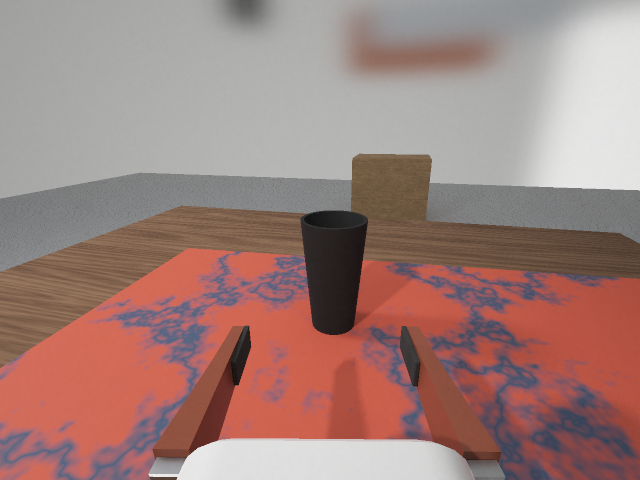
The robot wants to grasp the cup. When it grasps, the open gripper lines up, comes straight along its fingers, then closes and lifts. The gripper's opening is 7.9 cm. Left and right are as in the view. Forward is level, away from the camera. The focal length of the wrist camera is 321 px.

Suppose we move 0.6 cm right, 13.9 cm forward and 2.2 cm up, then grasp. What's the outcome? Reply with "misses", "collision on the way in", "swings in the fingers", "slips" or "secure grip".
secure grip
